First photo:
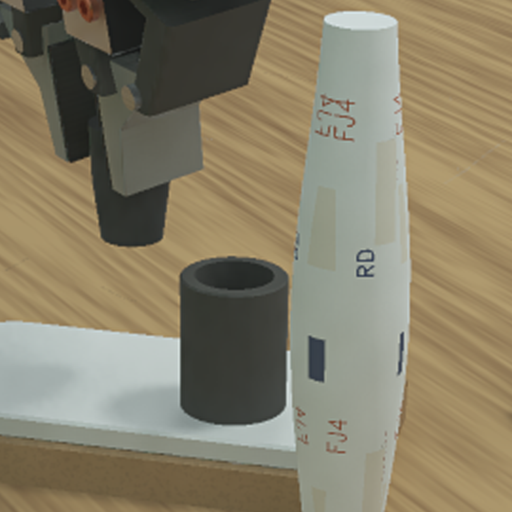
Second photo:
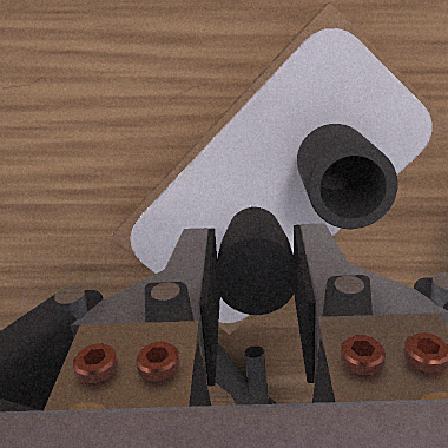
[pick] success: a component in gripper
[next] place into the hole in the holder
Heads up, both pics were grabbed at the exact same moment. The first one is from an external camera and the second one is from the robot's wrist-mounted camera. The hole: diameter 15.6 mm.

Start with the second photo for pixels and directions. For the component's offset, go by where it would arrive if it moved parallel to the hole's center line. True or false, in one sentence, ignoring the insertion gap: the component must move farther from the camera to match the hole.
False, it must not move farther from the camera.

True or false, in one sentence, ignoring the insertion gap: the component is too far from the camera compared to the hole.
True, it is too far from the camera.

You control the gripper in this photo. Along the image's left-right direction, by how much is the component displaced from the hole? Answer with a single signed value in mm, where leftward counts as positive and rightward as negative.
+25 mm

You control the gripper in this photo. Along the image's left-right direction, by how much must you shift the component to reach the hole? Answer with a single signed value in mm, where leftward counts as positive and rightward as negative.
-25 mm
